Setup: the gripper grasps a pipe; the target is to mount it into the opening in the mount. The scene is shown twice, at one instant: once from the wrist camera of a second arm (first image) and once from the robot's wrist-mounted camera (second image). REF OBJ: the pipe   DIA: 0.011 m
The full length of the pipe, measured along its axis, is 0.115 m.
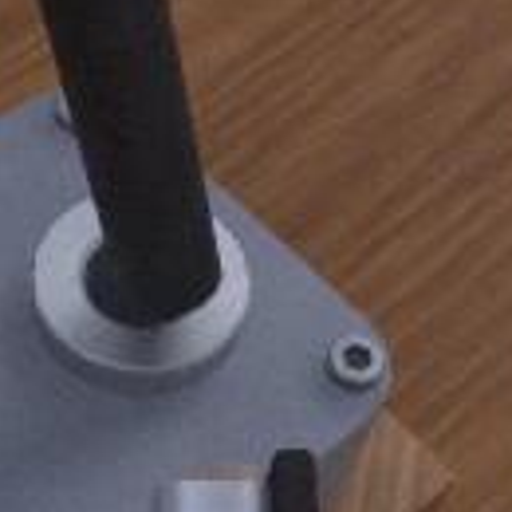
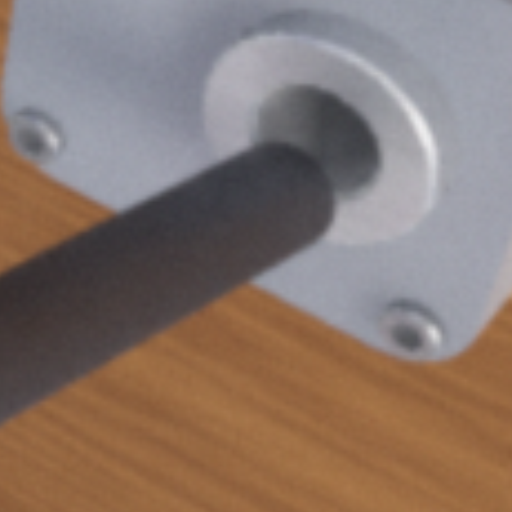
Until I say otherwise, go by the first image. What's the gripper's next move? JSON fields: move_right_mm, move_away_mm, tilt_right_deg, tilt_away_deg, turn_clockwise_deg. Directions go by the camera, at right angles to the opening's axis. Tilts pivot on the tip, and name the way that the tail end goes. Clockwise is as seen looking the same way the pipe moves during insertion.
{"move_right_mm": -2.9, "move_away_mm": 2.8, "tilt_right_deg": 15, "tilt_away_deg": -6, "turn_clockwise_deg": 0}

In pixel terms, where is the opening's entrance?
(141, 275)

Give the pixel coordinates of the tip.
(169, 277)

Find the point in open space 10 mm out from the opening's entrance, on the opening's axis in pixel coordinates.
(149, 219)

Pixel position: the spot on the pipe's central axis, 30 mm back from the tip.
(117, 55)

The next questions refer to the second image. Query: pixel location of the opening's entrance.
(313, 142)

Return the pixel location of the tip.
(281, 195)

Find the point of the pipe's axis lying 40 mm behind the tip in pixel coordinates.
(37, 326)

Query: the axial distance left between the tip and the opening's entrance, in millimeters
4.3 mm

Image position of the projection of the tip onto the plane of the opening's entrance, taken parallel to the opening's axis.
(303, 172)

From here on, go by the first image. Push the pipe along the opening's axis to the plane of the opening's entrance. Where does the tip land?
(165, 300)

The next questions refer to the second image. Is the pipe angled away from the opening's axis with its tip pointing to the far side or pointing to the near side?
far side

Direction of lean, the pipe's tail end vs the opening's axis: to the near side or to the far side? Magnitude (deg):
near side, 12°
